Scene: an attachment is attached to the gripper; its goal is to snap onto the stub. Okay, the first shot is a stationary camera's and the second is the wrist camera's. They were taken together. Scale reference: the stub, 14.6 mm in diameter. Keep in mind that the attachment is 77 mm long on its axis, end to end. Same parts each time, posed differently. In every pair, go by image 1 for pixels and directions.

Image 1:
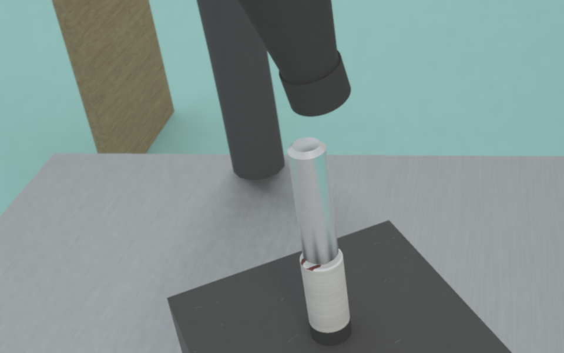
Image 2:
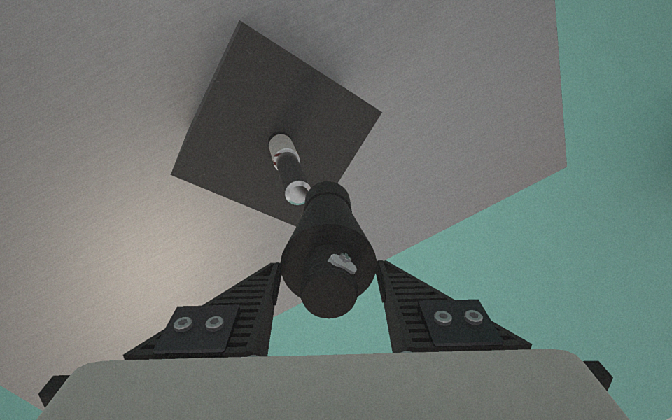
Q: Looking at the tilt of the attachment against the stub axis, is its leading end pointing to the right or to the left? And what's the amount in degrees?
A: 10° right
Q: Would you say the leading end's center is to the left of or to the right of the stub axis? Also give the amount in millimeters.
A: 8 mm right
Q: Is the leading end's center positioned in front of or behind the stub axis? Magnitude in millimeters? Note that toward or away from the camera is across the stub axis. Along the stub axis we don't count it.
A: 10 mm behind
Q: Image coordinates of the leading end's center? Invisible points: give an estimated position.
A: (320, 96)
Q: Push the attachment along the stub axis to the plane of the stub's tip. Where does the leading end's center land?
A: (324, 128)

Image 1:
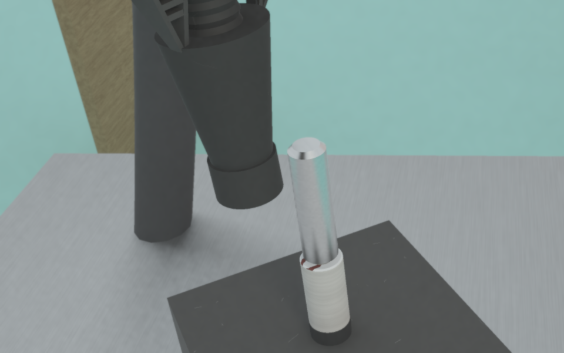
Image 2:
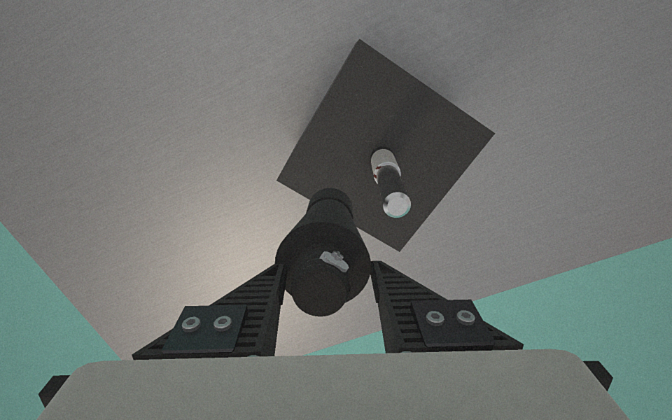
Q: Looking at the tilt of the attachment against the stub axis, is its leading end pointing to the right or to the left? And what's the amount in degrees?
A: 2° right
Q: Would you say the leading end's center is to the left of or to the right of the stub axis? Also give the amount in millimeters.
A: 22 mm left
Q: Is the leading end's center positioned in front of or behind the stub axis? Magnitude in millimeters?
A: 27 mm in front
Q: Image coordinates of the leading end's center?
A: (249, 190)
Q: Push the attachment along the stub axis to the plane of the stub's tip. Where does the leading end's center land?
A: (250, 193)
